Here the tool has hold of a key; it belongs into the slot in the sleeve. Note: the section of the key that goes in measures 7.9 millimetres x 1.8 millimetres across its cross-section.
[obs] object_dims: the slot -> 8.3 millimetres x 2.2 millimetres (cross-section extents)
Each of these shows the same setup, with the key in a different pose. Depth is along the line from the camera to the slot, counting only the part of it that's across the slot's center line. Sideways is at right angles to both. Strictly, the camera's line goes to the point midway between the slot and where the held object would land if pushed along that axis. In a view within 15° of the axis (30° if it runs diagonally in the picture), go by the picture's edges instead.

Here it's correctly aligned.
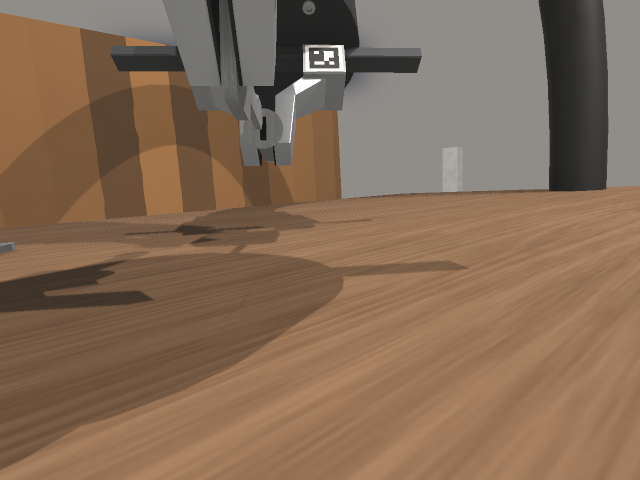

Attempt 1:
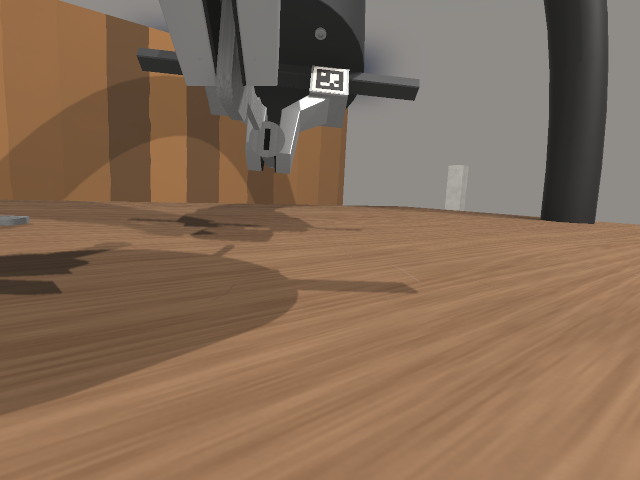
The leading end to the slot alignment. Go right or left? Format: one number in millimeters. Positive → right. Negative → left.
-0.1
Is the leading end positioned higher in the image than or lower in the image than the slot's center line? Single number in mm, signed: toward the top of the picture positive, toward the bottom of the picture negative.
-0.2
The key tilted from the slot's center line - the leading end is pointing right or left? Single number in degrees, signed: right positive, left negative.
+0.1
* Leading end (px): (259, 119)
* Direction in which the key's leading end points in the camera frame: [-0.05, -0.04, 1.00]

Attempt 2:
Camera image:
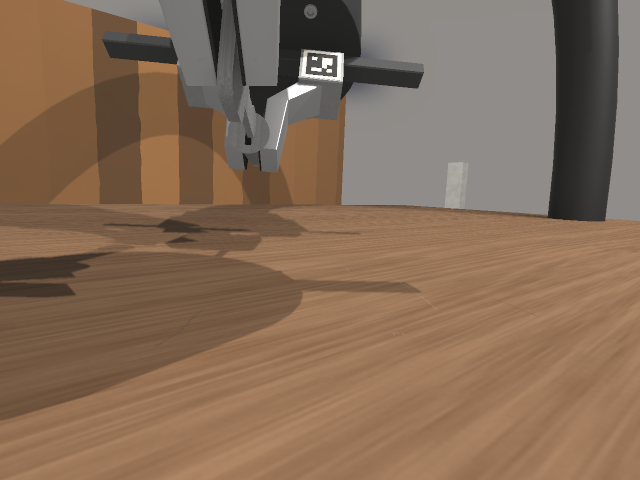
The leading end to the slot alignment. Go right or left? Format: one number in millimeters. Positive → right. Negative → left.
-2.0
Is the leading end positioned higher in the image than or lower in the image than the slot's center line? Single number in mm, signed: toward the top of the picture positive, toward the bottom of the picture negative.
0.0
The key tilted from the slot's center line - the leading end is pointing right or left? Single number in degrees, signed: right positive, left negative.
-2.4
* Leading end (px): (252, 128)
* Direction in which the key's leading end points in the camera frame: [-0.09, 0.01, 1.00]

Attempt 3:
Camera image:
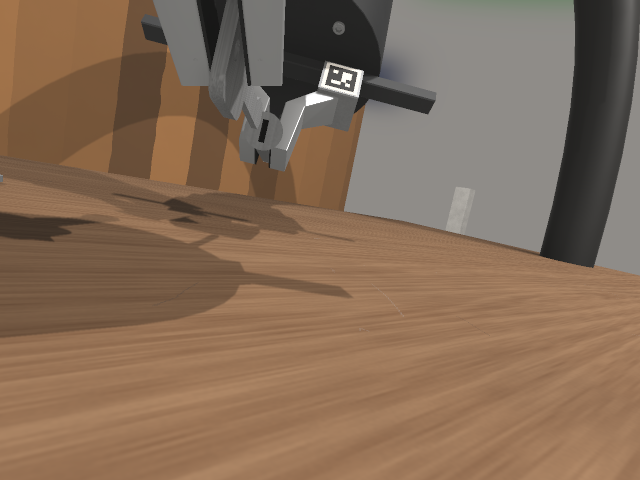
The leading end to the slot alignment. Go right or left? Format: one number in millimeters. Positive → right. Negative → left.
+0.2
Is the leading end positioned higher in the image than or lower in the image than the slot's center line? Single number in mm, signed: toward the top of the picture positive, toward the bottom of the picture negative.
0.0
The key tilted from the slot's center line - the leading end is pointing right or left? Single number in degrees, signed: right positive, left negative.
-0.1
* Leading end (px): (258, 118)
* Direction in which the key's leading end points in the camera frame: [-0.05, -0.05, 1.00]

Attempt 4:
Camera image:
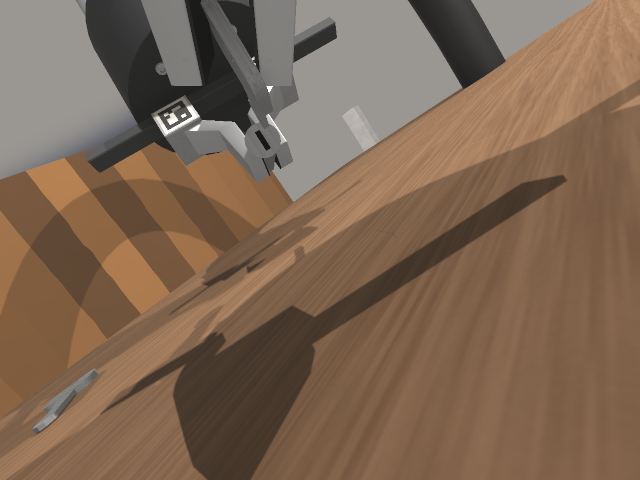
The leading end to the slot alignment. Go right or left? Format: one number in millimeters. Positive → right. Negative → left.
+0.4
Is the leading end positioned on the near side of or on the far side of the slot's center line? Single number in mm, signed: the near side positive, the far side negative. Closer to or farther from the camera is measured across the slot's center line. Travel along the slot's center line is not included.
+1.3
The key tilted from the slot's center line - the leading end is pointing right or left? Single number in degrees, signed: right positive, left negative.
+5.6
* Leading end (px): (261, 119)
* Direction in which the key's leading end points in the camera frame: [-0.05, -0.05, 1.00]

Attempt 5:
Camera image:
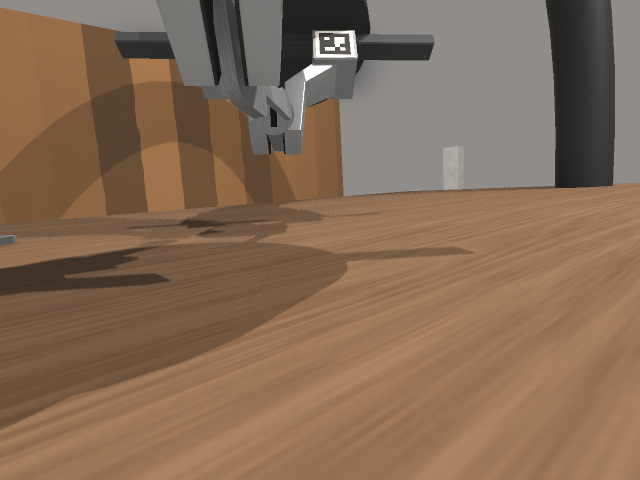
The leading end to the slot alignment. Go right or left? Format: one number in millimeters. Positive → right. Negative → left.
-5.3
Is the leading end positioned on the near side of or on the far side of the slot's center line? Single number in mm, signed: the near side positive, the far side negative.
+1.6
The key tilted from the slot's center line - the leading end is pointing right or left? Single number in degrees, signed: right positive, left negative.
+11.2
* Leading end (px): (288, 109)
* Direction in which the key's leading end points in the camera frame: [0.14, -0.11, 0.98]

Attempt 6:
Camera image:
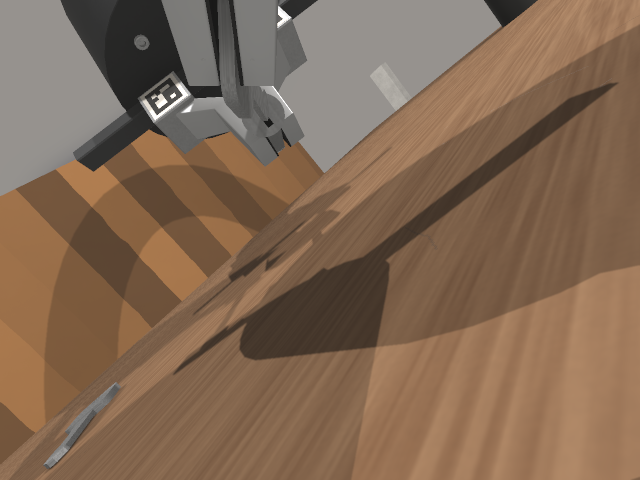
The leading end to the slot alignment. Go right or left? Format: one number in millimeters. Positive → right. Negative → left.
-1.4
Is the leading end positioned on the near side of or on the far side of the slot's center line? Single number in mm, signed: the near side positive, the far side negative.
-1.2
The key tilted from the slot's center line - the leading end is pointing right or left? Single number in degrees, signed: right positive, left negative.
+3.4
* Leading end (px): (265, 110)
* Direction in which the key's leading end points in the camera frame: [-0.01, -0.11, 0.99]

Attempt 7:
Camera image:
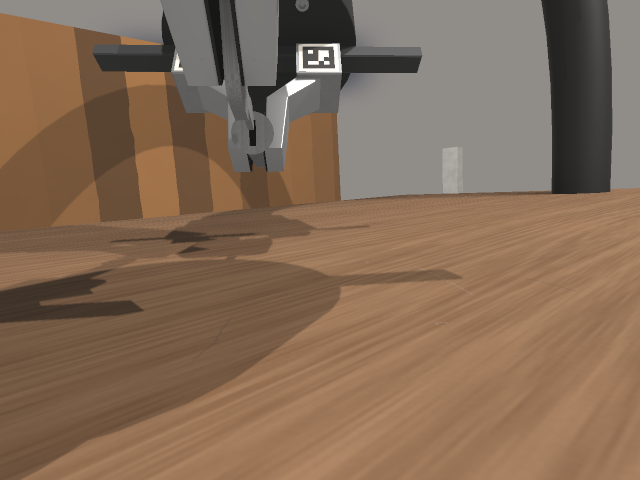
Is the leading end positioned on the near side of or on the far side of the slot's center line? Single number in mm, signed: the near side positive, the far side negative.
-3.2
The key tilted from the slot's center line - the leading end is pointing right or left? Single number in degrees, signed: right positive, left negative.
-3.1
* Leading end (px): (250, 119)
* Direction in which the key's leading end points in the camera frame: [-0.11, -0.04, 0.99]
